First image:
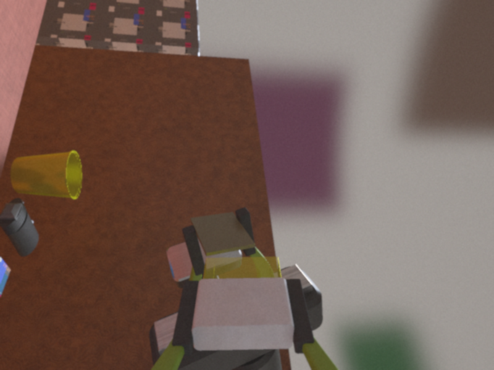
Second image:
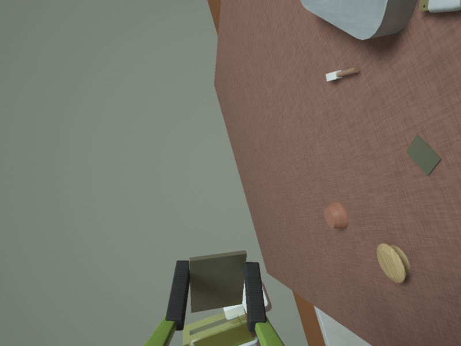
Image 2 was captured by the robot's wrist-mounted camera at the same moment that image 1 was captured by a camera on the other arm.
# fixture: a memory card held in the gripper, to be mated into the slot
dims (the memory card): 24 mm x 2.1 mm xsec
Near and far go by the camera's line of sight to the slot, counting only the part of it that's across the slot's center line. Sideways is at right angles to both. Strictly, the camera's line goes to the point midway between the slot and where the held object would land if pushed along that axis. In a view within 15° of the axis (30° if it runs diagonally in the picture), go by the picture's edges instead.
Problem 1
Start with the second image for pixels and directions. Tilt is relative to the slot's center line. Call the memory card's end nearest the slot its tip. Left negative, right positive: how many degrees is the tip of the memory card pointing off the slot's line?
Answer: -19°

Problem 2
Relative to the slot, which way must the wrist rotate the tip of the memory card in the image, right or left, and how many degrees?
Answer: Right, 19 degrees

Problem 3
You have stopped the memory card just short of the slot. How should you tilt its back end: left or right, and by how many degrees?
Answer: Left, 19°

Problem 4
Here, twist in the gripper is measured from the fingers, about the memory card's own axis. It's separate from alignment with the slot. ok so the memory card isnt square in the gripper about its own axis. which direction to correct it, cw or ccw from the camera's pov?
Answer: cw

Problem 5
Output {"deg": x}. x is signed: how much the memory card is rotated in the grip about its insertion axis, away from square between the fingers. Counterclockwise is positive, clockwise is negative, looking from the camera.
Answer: {"deg": 12}

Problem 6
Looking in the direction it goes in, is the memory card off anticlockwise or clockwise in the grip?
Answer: anticlockwise

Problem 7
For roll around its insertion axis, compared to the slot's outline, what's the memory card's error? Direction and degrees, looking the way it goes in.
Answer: Counterclockwise 5°

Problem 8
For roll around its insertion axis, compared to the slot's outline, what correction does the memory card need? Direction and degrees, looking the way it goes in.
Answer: Clockwise 5°

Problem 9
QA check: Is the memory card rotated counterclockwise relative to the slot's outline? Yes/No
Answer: Yes

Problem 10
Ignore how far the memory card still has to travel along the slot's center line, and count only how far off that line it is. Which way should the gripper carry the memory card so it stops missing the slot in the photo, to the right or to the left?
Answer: It should carry it to the left.
